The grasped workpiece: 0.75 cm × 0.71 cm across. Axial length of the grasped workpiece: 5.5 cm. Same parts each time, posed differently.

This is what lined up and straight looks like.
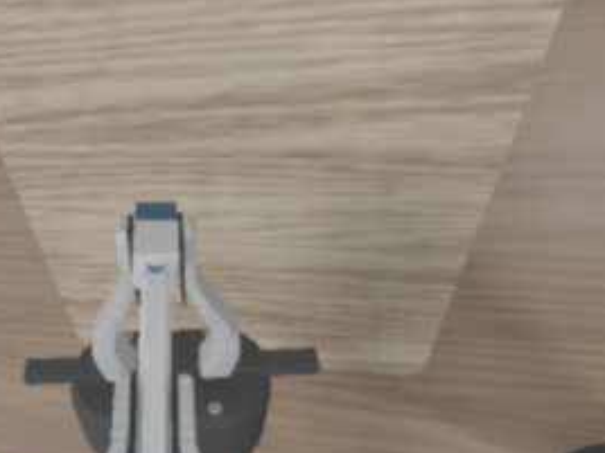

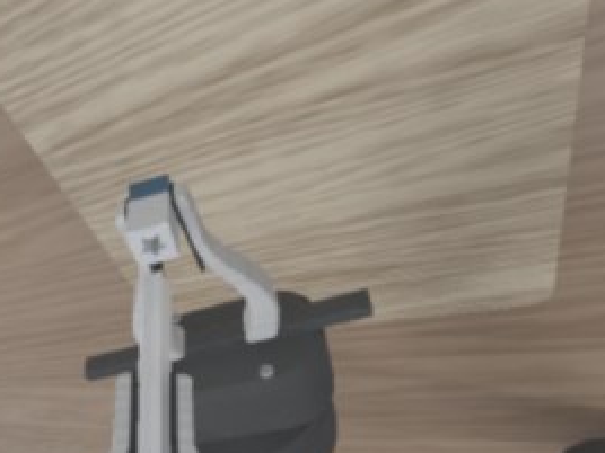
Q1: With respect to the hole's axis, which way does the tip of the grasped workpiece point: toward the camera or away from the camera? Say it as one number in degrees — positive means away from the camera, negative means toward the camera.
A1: 0
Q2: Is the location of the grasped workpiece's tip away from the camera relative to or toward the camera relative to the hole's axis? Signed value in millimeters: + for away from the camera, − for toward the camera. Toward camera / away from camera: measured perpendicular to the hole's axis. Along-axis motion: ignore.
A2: +1.3
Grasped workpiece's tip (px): [154, 280]

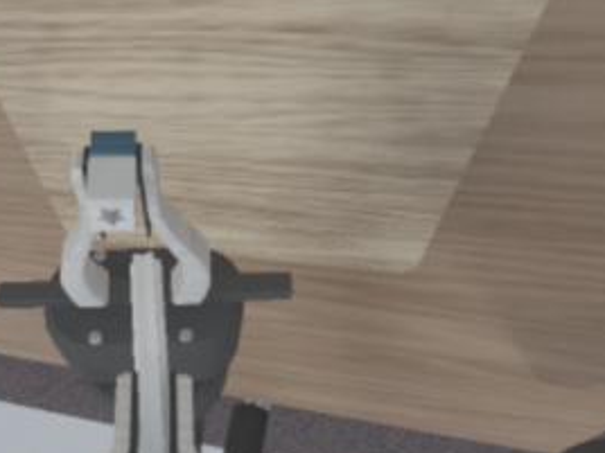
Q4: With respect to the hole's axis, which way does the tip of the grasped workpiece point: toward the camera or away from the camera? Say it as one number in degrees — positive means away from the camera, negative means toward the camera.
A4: 0
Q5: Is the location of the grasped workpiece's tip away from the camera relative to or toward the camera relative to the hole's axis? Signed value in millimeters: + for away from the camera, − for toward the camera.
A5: +0.9
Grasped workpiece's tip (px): [144, 260]

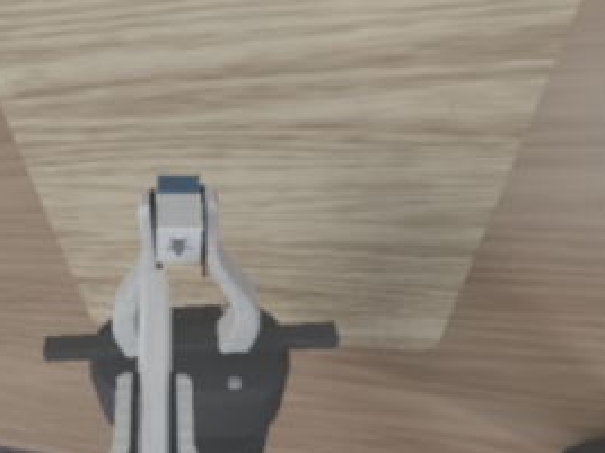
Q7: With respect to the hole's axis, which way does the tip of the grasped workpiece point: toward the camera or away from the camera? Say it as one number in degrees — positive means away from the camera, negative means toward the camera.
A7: 0
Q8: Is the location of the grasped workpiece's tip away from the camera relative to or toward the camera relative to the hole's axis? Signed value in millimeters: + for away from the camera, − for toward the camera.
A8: +2.3
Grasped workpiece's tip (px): [155, 276]

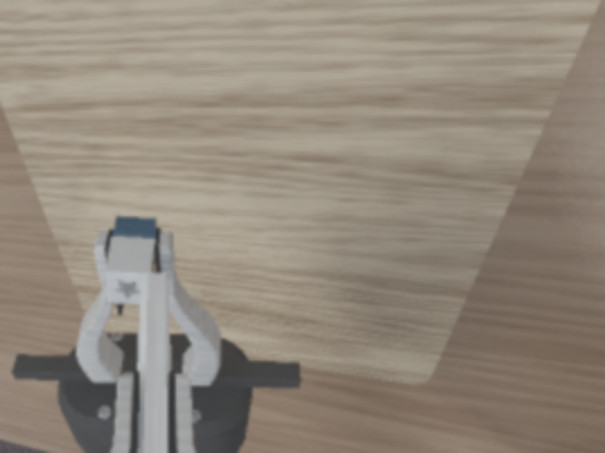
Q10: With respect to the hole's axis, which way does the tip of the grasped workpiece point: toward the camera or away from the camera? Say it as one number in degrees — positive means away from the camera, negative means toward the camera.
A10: +3
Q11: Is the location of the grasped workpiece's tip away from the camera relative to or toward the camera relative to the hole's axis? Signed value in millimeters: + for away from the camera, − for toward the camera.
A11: -5.7
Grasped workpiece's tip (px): [155, 280]

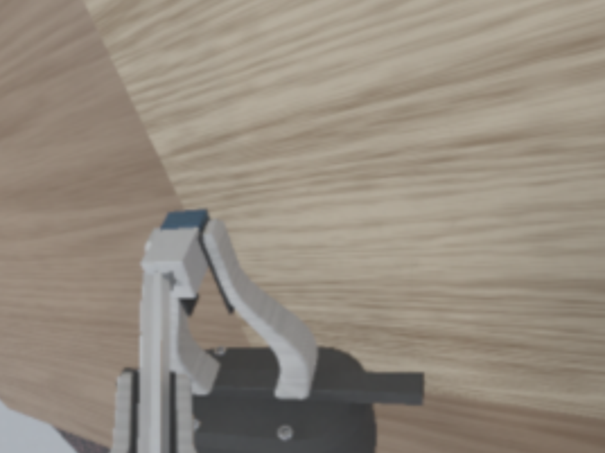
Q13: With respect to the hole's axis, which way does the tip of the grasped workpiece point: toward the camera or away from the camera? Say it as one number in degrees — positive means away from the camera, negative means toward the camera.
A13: +7
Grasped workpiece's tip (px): [154, 280]

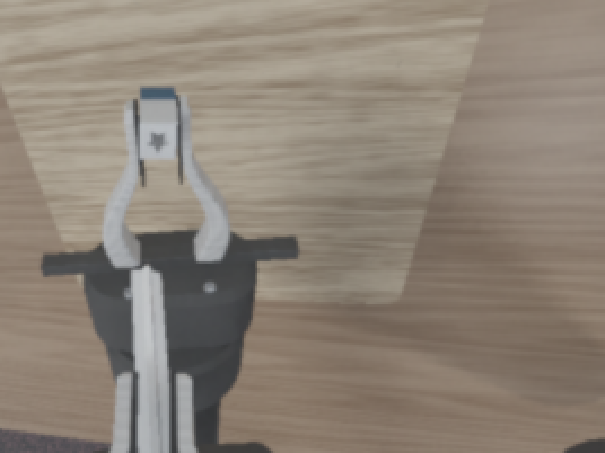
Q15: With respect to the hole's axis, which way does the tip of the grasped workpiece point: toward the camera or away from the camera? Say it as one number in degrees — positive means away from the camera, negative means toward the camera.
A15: -2
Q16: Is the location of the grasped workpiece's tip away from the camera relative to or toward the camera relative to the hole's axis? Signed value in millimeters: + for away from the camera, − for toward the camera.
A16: +1.6
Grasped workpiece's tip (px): [145, 275]

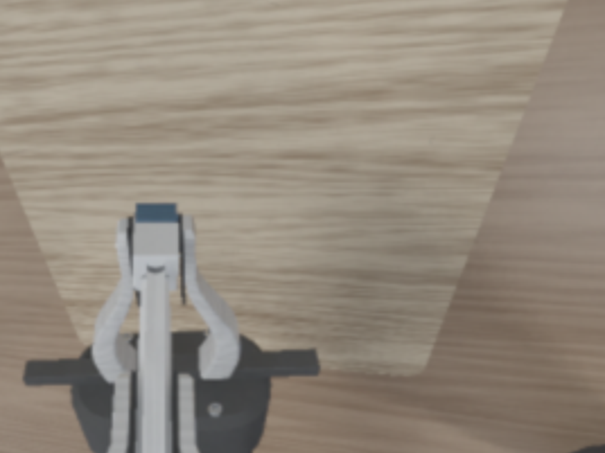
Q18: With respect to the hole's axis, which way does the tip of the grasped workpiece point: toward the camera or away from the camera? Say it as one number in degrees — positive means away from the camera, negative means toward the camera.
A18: 0
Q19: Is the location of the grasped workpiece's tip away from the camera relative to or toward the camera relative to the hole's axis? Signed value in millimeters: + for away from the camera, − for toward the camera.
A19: -0.1
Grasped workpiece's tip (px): [155, 280]
